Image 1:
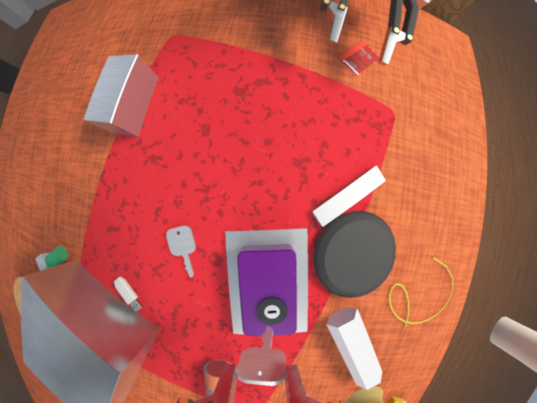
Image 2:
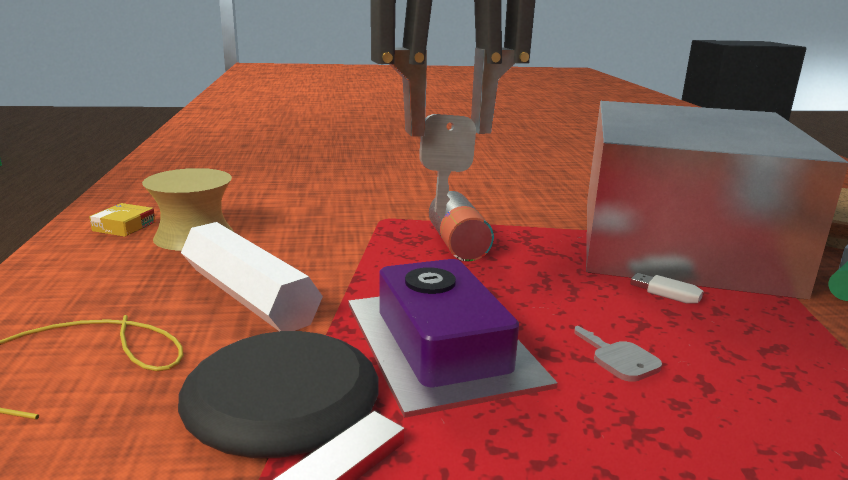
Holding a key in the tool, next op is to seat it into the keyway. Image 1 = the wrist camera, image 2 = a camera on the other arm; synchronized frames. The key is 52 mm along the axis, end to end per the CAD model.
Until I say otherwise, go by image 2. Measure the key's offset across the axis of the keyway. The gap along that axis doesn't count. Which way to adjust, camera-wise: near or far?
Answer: Far.
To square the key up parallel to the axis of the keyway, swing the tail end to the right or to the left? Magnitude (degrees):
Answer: left, 2°
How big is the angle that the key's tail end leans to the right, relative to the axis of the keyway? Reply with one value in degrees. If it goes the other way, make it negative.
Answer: 2
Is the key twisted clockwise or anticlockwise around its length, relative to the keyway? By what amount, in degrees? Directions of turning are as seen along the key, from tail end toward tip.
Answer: Can't tell exactly from this view: probably between 7° clockwise and 25° anticlockwise. A closer look or another angle would help.
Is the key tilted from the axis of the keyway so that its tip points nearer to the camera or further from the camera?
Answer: nearer
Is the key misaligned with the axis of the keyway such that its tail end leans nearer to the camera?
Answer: no
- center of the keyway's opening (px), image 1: (272, 311)
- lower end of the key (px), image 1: (268, 327)
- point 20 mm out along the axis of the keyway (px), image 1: (272, 322)
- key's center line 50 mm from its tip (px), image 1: (259, 380)
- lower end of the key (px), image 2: (441, 217)
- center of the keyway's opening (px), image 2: (430, 277)
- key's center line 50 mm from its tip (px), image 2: (449, 119)
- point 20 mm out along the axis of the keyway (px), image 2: (431, 243)
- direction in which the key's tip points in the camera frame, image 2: [-0.08, 0.98, 0.19]
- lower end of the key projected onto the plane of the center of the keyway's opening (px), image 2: (438, 281)
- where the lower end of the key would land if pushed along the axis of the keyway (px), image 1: (268, 307)
